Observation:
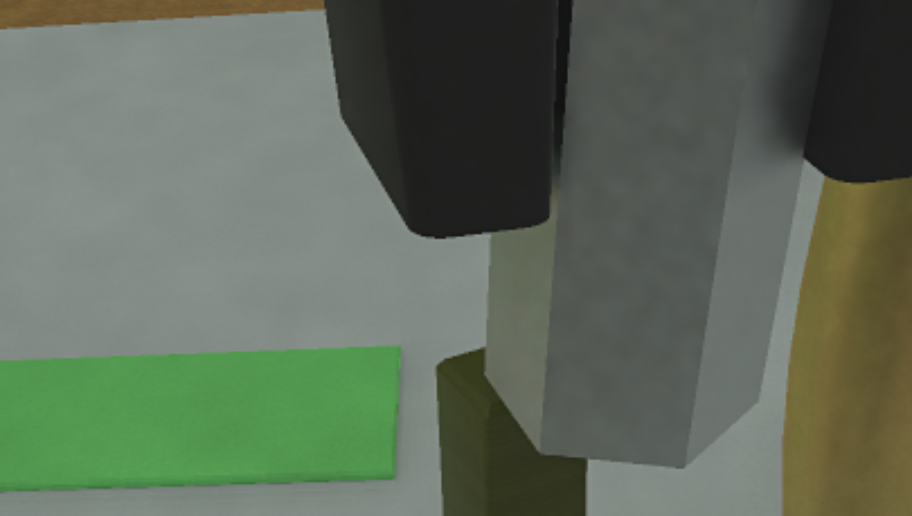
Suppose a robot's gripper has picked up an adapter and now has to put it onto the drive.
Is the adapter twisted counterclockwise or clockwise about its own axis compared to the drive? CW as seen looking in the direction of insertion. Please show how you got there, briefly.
Across its bottom, its midline runs from (492, 378) to (749, 403)
Matched to the drive, that would run from (506, 424) to (726, 359)
So it's rolled about 35° clockwise
So: clockwise
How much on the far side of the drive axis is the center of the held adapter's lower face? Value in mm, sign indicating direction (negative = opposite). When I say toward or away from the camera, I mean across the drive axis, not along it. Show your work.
Bottom at (619, 391), drive at (511, 367)
Gap along the axis ≈ 1.0 mm
Pushed straight on, it lands at (619, 402)
Its miss has a component of 34.9 px to the near side
Scale that way ≈ 6.75 px/mm
Offset = 34.9 / 6.75 = 5.2 mm
So: -5.2
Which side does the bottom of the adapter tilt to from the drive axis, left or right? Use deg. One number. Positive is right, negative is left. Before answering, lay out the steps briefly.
Bottom at (619, 391)
20 mm back along its center line: (646, 153)
If it were straight, that would be at (628, 145)
The difference has a component of 17.6 px right
At about 14.76 px/mm, that's 17.6 / 14.76 = 1.2 mm
Its top leans asin(1.2 / 20) = 3° that way, so its bottom points left
So: -3
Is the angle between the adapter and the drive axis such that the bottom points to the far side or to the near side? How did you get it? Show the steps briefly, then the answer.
If it were straight, the adapter would be seen about 58° from end-on
It's seen about 54° from end-on
Its top leans 58 - 54 = 4° to the near side, so its bottom points to the far side
So: far side
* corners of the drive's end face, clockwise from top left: (444, 358), (530, 333), (579, 376), (490, 404)
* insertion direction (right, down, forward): [0.07, 0.79, 0.61]
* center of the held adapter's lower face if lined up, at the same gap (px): (510, 356)
